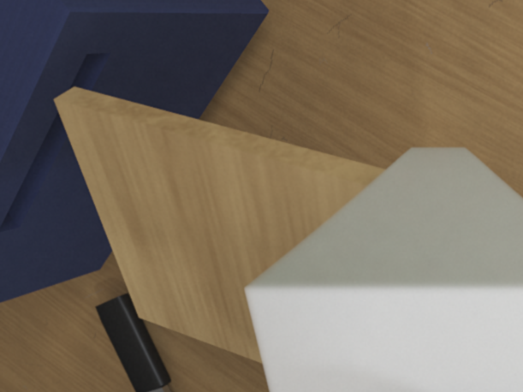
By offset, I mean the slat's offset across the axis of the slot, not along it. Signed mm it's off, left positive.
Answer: -2 mm
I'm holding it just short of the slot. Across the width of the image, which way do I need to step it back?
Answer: To the left.
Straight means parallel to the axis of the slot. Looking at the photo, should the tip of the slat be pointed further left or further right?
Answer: It should be pointed further right.
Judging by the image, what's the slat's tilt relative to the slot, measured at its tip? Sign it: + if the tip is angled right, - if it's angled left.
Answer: -26°
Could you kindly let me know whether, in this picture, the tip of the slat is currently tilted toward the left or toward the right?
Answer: The tip is tilted toward the left.
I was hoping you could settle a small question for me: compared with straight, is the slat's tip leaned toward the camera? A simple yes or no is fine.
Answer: No
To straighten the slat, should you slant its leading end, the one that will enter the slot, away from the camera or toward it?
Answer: toward
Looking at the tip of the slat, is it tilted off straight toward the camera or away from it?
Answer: Away
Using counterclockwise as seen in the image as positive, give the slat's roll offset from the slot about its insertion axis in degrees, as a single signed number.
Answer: 19
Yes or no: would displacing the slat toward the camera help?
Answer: No
